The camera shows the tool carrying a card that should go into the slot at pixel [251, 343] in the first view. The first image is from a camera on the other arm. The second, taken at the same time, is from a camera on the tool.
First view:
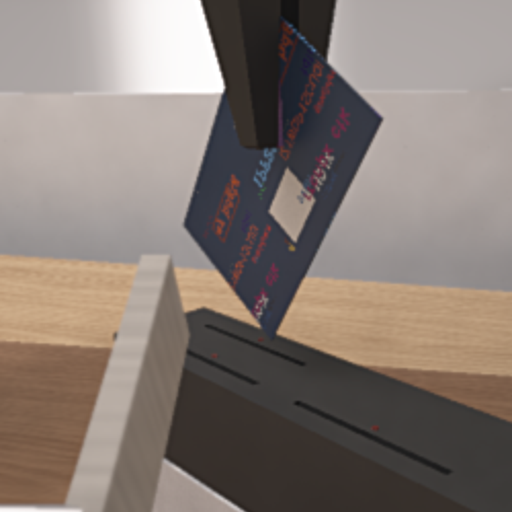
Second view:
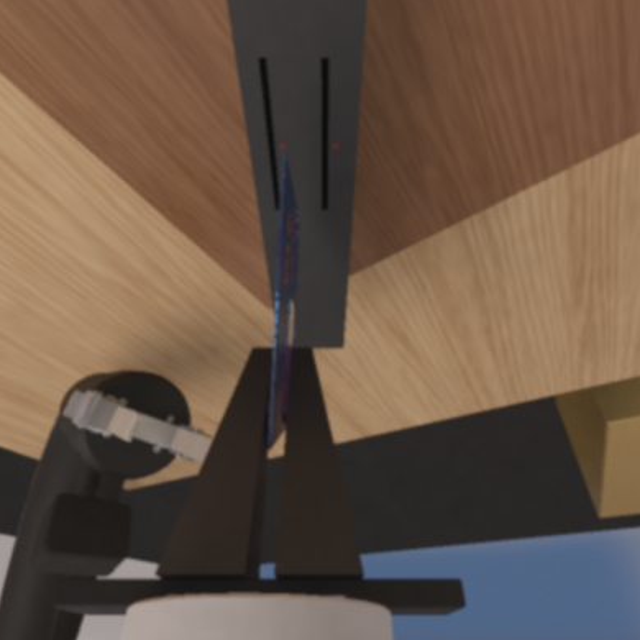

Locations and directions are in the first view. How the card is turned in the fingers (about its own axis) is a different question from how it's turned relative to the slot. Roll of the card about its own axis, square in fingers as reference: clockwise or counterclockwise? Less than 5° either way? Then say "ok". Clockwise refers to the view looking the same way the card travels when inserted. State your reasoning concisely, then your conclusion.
Across its tip, its midline runs from (185, 228) to (269, 337)
Square in the fingers, that would run from (186, 227) to (268, 337)
So it's rolled about 1° counterclockwise
=> ok
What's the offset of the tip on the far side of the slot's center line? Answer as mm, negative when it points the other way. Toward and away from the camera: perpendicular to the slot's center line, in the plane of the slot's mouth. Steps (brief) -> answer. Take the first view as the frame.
The first view: tip at (226, 280), slot at (251, 343)
The second view: tip at (292, 190), slot at (324, 145)
Let g be the gap along the axis, d the offset away from the first view's camera, and s the offset to the right in the first view
s ≈ -7.6 mm
In the first view it looks 21.3 mm out along the axis: 0.93 g + 0.37 d + 0.01 s = 21.3
In the second view it looks 13.8 mm out along the axis: 0.44 g - 0.71 d + 0.54 s = 13.8
Solving: g = 26.5 mm, d = -8.8 mm
=> -8.8
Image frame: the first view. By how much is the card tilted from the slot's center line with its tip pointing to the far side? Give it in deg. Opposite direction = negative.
+31
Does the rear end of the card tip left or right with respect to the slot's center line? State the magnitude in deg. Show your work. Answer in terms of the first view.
Tip at (226, 280)
50 mm back along its center line: (271, 163)
If it were straight, that would be at (216, 125)
The difference has a component of 51.5 px right
At about 3.38 px/mm, that's 51.5 / 3.38 = 15.2 mm
Its rear end leans asin(15.2 / 50) = 18° that way, so its tip points left
=> 18° right
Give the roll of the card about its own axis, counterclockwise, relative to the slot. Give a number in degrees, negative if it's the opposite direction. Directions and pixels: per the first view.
0
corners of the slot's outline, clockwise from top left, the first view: (203, 325), (208, 324), (307, 363), (302, 366)
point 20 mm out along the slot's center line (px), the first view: (249, 290)
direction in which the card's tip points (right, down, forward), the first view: [-0.35, 0.62, 0.70]
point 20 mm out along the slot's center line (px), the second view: (325, 174)
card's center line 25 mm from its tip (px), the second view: (289, 261)
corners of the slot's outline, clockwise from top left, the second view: (321, 57), (329, 57), (327, 210), (321, 210)
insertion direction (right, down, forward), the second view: [0.00, -0.83, 0.56]
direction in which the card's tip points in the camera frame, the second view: [0.05, -1.00, -0.01]
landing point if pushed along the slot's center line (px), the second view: (295, 151)
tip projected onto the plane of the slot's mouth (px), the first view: (230, 354)
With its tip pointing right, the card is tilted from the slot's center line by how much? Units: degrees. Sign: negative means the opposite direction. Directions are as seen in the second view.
+1
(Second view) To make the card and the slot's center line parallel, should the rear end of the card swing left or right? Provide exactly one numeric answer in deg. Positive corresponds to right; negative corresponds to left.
+1
